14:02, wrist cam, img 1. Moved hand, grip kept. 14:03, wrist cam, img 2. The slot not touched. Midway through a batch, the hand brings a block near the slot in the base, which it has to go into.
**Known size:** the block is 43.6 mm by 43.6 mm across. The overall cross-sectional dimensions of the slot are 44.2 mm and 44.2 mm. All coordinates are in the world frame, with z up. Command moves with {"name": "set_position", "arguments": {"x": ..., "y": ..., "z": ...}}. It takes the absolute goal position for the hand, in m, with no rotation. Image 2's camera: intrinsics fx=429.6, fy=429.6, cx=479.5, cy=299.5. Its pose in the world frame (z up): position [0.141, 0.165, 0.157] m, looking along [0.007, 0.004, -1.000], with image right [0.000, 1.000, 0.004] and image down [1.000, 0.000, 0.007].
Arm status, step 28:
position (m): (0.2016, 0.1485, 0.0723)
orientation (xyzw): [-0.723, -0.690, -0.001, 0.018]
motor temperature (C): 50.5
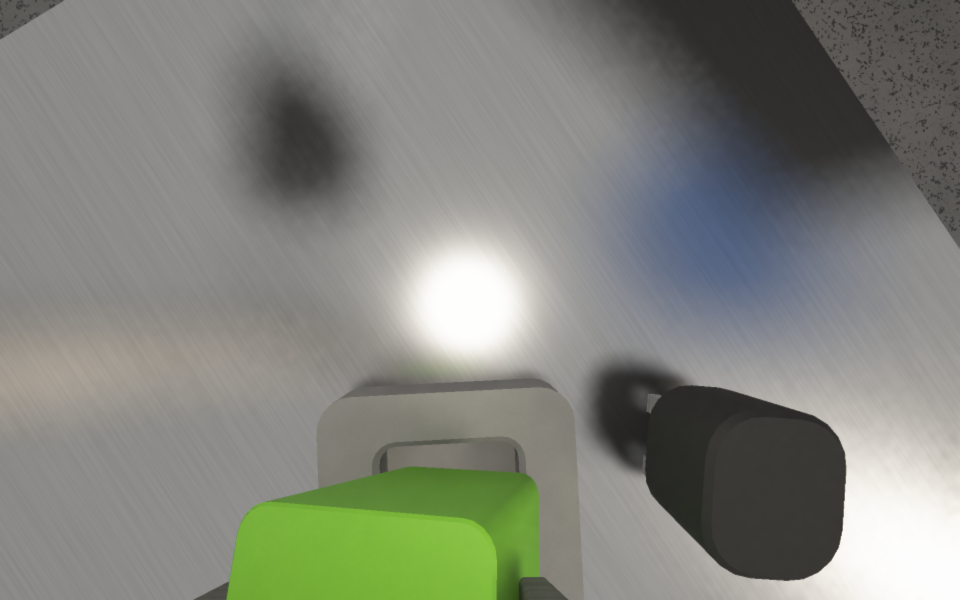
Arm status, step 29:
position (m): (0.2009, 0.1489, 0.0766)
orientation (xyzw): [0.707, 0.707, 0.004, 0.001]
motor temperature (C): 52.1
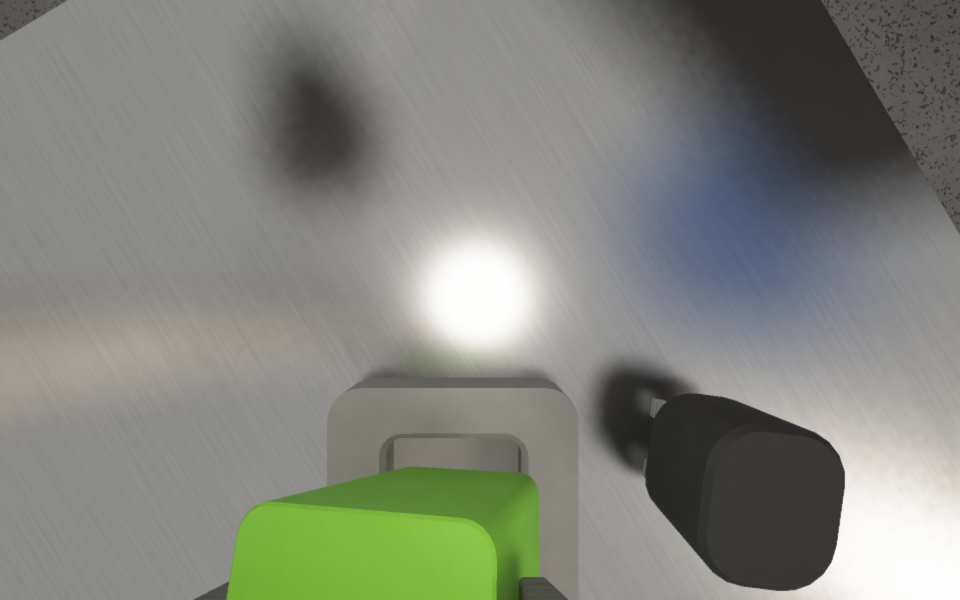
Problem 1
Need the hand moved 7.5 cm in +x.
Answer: {"name": "set_position", "arguments": {"x": 0.2759, "y": 0.1489, "z": 0.0766}}
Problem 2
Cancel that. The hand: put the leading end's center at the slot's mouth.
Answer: {"name": "set_position", "arguments": {"x": 0.1972, "y": 0.1457, "z": 0.0589}}
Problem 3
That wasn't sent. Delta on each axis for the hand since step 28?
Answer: (-0.0007, 0.0004, 0.0043)
